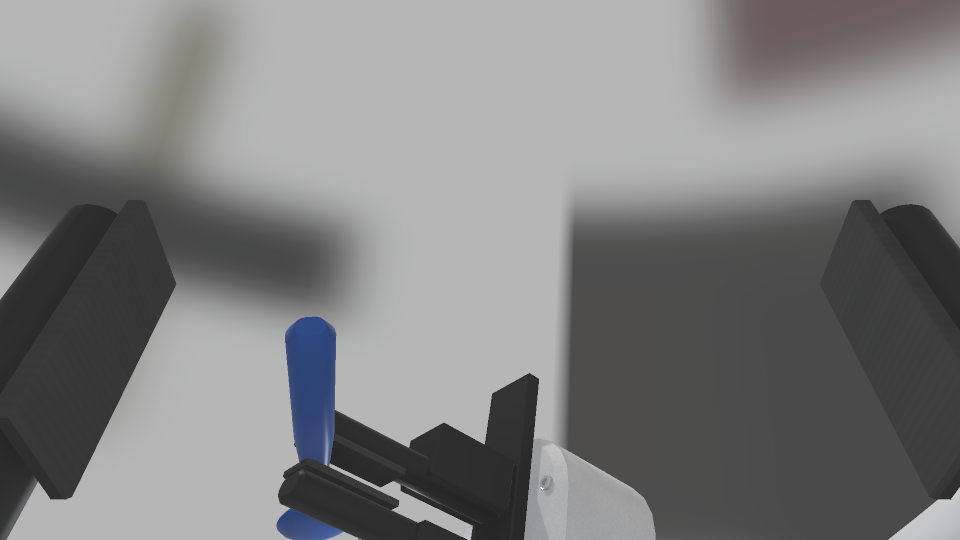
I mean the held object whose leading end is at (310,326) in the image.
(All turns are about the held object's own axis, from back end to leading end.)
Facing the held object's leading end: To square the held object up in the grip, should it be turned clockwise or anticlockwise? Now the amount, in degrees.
clockwise, 19.4°
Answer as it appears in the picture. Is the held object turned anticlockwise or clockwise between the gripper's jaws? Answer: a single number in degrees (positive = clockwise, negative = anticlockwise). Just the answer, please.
-19.4
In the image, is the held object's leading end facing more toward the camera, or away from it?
toward
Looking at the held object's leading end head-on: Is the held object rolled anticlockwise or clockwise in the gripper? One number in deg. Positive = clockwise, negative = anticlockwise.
-19.4
